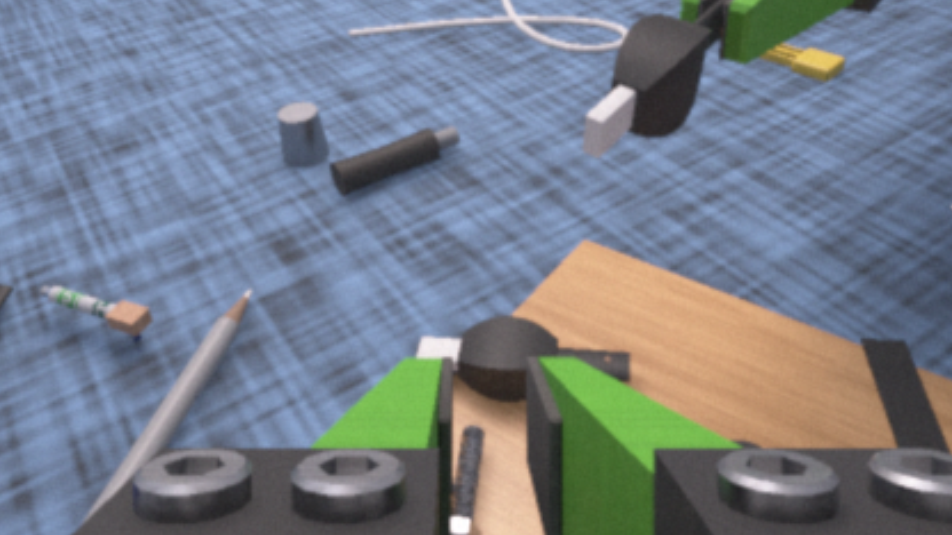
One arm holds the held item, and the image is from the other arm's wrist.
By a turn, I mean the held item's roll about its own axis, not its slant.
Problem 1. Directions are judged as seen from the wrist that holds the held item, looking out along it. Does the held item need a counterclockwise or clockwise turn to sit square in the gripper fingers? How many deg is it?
Clockwise, 8°
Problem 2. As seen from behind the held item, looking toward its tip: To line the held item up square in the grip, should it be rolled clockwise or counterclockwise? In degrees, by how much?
Clockwise, 8°
